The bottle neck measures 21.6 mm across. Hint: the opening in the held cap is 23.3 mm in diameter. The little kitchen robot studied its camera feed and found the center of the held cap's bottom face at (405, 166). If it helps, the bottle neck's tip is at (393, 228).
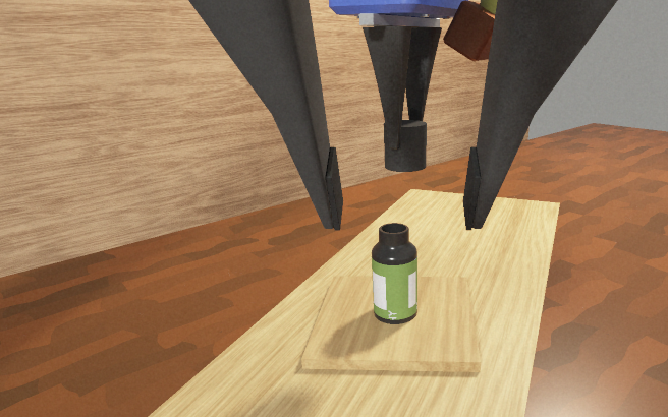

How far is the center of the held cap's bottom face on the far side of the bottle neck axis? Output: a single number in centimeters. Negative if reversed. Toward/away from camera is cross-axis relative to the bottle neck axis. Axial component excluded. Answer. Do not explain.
-0.2
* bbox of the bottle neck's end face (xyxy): [379, 222, 408, 233]
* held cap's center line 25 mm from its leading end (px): (405, 128)
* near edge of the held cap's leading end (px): (405, 172)
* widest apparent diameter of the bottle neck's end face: 29 px
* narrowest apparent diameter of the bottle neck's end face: 11 px
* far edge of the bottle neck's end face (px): (393, 222)
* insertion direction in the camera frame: [0.01, 0.92, 0.39]
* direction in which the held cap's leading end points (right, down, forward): [0.01, 0.92, 0.39]
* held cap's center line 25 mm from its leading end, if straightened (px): (405, 128)
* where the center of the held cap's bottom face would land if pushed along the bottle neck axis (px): (406, 229)
